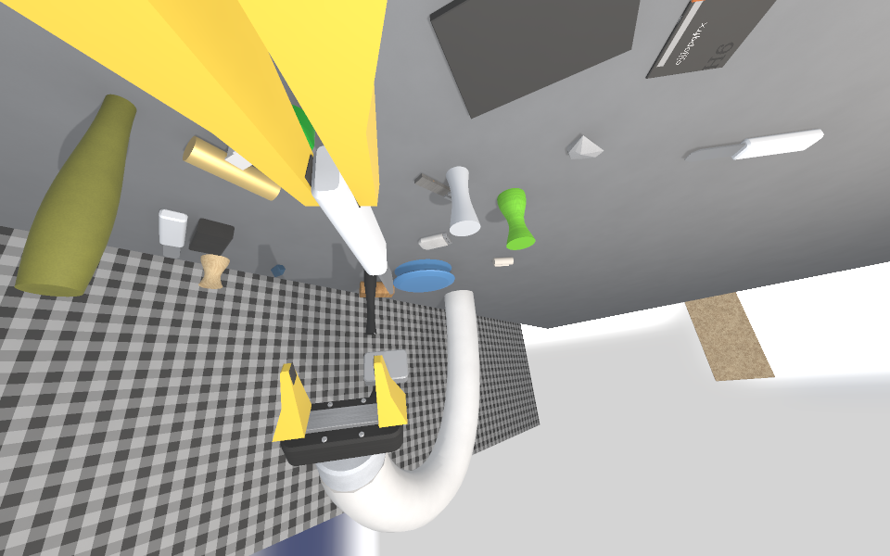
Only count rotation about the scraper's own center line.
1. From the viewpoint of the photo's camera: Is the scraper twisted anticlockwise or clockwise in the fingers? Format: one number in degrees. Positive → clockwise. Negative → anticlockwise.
-6
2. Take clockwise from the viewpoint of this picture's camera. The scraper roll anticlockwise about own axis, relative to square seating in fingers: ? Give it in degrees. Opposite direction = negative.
6
